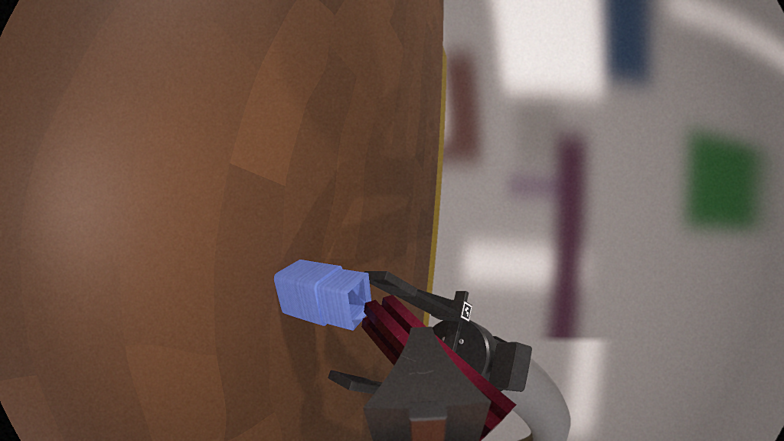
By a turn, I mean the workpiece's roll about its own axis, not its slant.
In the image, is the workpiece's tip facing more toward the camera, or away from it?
Away

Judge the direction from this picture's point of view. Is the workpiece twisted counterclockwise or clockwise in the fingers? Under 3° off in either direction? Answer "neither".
Clockwise
